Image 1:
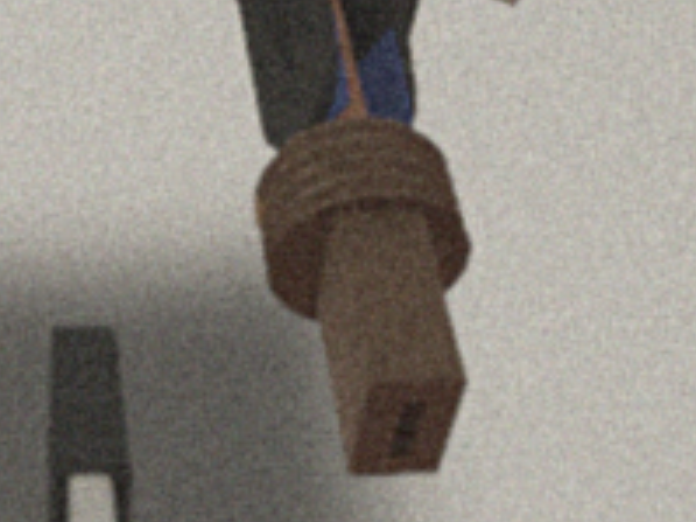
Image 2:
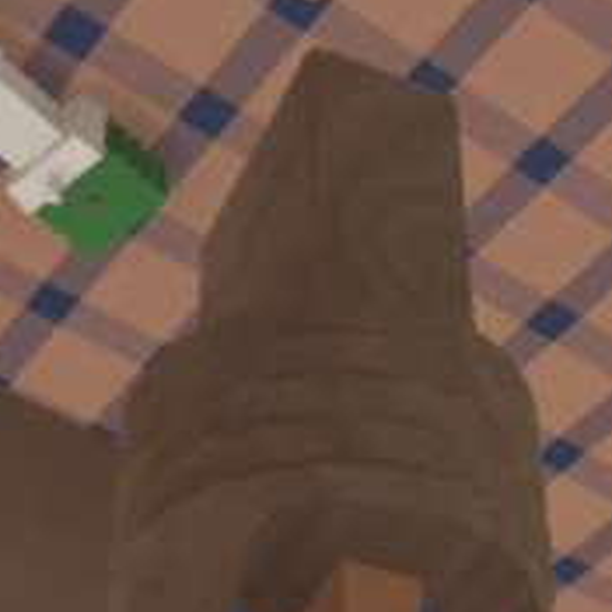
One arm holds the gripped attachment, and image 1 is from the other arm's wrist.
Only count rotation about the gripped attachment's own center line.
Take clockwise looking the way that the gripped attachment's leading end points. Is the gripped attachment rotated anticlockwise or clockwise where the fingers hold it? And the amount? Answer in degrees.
Clockwise, 25°
